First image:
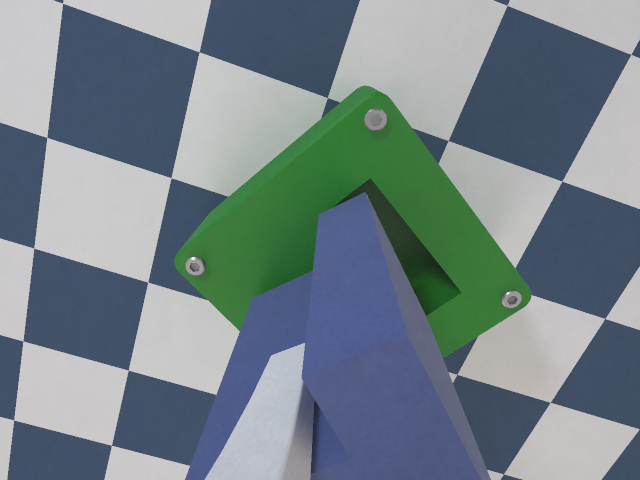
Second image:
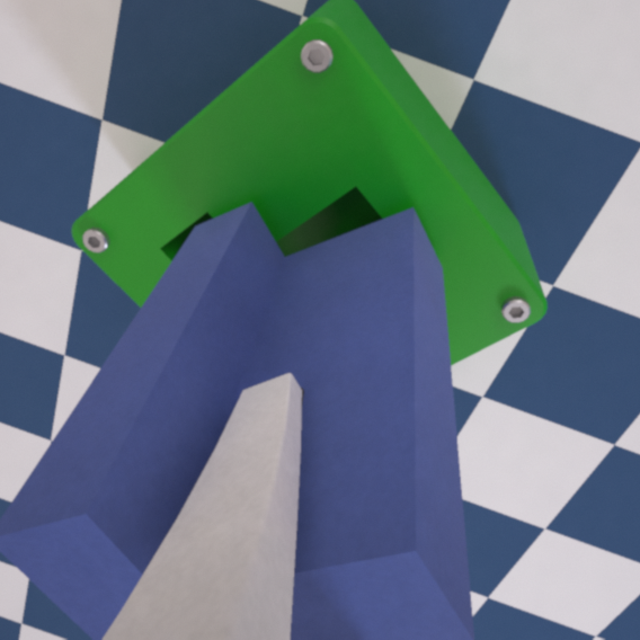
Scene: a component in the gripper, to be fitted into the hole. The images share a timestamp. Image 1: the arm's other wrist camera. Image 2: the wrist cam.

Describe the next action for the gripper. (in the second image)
Twist the component 12 deg counterclockwise, as seen from its rear end. Shift the component 6 mm left and 3 mm away from the camera. Then push it straight in.
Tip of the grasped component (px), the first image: (329, 289)
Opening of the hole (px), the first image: (355, 282)
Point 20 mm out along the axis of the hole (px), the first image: (360, 323)
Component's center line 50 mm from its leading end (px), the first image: (327, 429)
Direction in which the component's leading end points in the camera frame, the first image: [0.02, -0.33, 0.94]
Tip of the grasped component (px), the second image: (332, 273)
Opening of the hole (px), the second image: (298, 270)
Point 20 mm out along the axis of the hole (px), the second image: (278, 330)
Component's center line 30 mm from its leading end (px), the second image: (309, 381)
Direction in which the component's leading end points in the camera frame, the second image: [0.14, -0.48, 0.87]
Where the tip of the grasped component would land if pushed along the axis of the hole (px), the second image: (333, 268)
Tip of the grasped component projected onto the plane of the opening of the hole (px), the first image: (329, 286)

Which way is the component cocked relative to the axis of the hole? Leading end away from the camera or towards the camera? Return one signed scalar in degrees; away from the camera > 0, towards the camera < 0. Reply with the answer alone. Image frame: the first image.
2

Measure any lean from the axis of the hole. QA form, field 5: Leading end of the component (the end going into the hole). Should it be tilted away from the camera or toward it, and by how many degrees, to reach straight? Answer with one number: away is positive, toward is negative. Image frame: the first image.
-2°

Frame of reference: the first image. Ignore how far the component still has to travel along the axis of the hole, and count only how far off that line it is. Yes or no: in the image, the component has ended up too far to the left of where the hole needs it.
Yes
